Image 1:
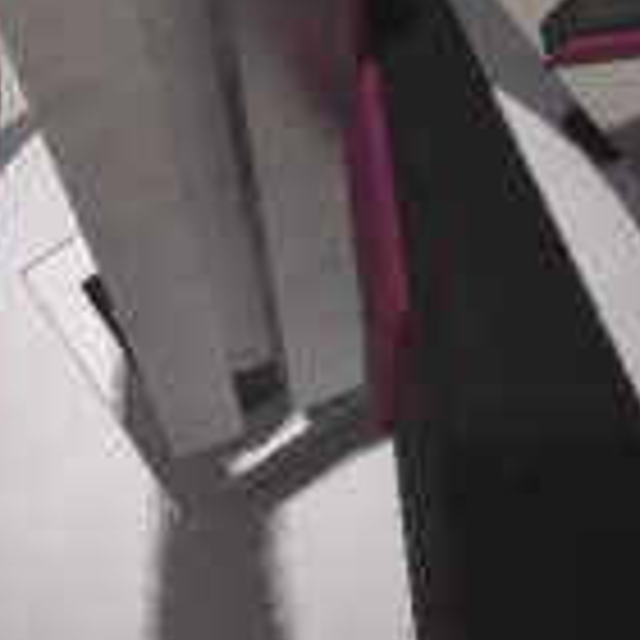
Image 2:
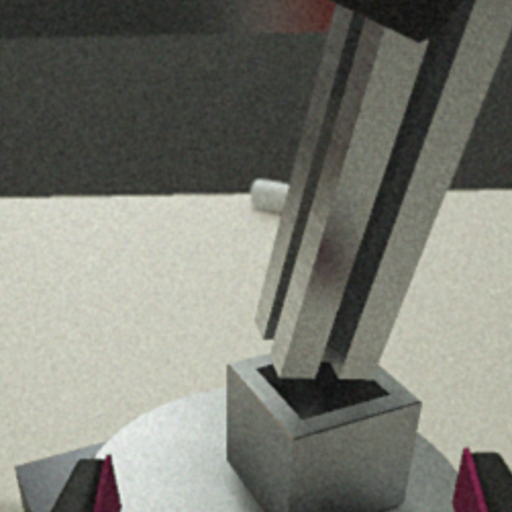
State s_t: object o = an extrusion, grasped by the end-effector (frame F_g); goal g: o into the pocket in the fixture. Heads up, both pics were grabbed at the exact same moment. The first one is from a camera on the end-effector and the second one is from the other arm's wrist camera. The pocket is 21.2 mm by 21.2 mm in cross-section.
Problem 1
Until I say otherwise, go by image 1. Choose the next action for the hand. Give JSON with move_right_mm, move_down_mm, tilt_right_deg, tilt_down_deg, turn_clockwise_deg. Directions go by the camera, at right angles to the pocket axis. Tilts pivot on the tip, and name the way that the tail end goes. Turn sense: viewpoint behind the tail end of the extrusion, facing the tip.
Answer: {"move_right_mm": -2.2, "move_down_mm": -2.5, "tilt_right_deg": -1, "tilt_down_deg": 12, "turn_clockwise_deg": -12}
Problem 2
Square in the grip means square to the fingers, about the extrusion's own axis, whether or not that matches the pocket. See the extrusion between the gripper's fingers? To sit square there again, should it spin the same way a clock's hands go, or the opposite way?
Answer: It should spin the same way as a clock's hands, by 21°.
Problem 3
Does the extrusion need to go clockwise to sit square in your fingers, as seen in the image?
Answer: Yes
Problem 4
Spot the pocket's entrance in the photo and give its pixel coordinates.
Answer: (215, 311)
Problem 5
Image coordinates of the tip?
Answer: (230, 329)
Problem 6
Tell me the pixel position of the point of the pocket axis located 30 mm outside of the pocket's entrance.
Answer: (188, 286)
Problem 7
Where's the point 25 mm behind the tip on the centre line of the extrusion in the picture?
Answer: (212, 253)
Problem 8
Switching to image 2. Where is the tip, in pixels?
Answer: (311, 348)
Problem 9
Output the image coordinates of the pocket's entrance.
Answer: (320, 381)
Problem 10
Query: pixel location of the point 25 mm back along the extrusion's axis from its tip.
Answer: (347, 239)
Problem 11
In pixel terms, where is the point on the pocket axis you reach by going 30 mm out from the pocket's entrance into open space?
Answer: (332, 251)
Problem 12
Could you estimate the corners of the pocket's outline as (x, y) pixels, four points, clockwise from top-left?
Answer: (254, 368), (337, 346), (390, 394), (301, 420)
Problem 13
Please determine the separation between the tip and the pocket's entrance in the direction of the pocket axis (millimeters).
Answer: 9.2 mm
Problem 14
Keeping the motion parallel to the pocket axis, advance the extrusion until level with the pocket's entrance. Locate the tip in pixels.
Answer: (308, 385)
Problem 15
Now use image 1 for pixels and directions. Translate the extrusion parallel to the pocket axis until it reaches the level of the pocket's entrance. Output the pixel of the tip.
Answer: (237, 335)
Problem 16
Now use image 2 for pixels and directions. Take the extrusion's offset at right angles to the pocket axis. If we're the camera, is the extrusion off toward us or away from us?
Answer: toward us
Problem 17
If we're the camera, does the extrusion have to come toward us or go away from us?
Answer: away from us
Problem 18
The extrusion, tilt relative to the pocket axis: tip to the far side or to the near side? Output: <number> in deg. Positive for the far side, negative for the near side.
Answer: 1
